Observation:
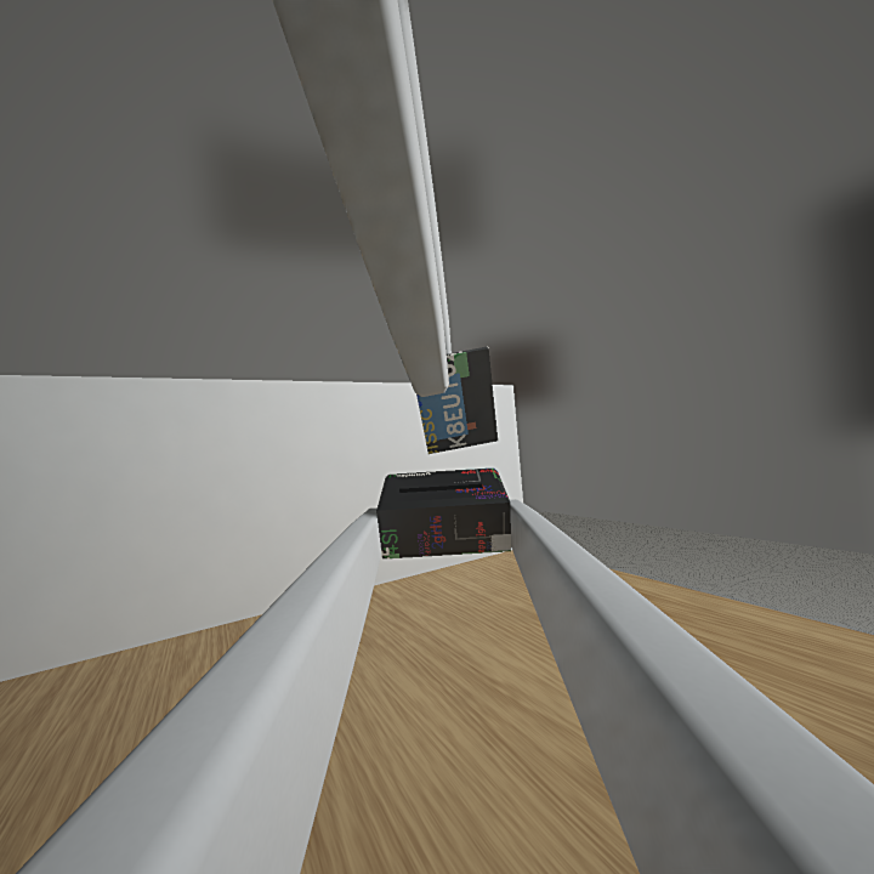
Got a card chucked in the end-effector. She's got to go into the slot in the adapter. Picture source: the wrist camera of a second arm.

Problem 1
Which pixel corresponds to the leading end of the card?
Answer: (462, 446)
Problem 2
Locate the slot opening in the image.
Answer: (440, 488)
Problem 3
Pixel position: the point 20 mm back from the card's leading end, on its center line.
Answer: (454, 391)
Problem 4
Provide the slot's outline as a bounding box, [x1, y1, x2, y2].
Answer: [398, 483, 483, 493]
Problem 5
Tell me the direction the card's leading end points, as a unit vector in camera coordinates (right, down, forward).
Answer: [0.16, 0.88, 0.44]
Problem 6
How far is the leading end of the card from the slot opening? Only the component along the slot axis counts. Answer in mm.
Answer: 5.4 mm
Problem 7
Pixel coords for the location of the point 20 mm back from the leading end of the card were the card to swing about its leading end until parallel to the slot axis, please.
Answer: (460, 388)
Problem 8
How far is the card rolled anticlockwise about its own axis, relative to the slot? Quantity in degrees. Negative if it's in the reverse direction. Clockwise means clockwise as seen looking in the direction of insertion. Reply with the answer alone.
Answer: 4
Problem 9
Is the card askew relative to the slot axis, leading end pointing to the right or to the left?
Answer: Right
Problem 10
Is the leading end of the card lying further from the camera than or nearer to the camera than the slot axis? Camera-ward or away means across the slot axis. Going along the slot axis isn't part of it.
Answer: Further
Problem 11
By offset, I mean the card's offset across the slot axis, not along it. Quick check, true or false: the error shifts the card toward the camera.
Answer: False
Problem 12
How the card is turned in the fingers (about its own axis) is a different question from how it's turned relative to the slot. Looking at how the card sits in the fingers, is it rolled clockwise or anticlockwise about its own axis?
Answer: Anticlockwise
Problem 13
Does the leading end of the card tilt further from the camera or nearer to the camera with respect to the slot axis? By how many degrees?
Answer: 8 degrees further
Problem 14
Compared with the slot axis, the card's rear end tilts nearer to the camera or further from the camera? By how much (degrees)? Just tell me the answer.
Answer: 8 degrees nearer
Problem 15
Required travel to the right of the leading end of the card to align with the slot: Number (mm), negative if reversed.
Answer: -7.6
